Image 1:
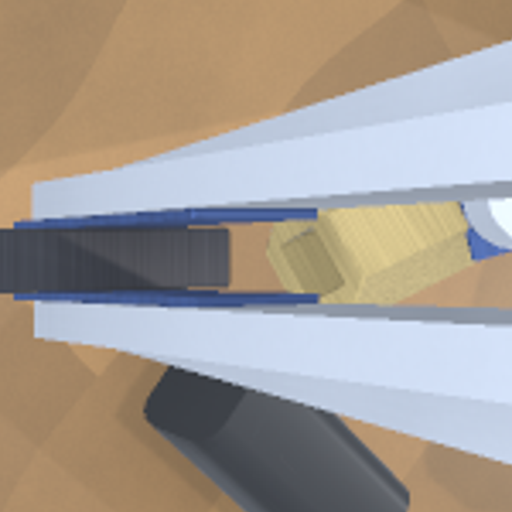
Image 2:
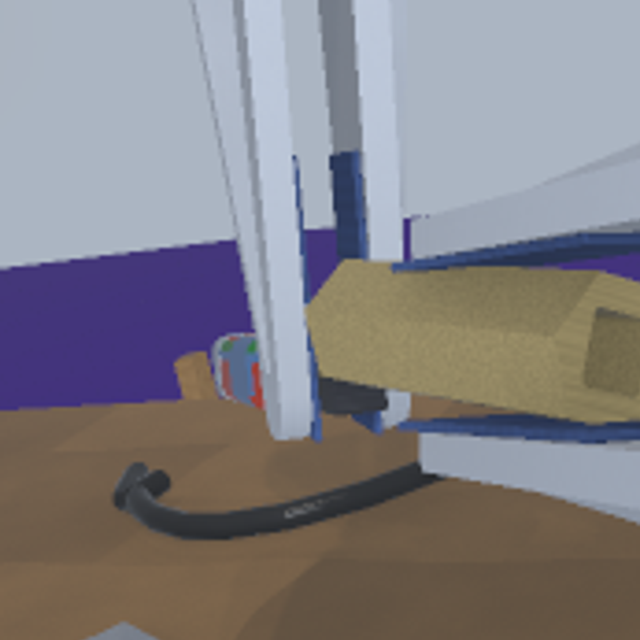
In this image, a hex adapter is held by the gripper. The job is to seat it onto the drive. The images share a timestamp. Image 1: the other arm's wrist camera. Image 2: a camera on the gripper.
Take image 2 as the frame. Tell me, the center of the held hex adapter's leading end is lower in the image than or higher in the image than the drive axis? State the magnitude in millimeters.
6.9 mm higher
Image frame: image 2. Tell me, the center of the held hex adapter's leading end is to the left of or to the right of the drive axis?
Left
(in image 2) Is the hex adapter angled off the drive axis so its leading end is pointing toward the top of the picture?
Yes
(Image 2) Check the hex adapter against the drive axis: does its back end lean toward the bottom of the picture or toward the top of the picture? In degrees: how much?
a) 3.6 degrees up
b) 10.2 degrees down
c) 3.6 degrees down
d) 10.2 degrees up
c
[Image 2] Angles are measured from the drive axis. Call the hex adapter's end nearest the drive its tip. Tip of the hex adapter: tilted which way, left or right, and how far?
20.4° to the left
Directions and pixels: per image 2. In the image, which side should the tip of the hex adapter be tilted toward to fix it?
Right
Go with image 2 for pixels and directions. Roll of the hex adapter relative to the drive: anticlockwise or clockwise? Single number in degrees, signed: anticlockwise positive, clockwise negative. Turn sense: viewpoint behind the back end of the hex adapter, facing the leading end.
-17.7
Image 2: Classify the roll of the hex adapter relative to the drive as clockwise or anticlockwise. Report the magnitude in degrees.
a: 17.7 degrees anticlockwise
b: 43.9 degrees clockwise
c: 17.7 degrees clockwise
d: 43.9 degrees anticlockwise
c
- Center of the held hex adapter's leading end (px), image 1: [311, 265]
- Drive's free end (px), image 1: [217, 257]
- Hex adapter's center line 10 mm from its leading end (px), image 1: [382, 231]
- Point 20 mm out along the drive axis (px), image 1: [377, 255]
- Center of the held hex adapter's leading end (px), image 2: [358, 323]
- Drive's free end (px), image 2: [359, 385]
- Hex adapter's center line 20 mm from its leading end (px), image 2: [473, 336]
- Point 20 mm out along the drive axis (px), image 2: [404, 393]
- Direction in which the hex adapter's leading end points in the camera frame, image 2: [-0.53, -0.09, 0.84]
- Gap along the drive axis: 6.8 mm
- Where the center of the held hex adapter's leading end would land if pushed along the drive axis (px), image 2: [345, 323]
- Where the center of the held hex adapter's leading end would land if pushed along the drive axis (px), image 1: [253, 266]
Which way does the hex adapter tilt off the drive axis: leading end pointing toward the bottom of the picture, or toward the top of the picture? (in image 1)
Down
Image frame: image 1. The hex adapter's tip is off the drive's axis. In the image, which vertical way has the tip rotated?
Down
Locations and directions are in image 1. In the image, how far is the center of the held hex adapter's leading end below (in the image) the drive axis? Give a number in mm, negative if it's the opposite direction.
+0.9
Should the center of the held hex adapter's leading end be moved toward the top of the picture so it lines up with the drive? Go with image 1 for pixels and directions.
Yes
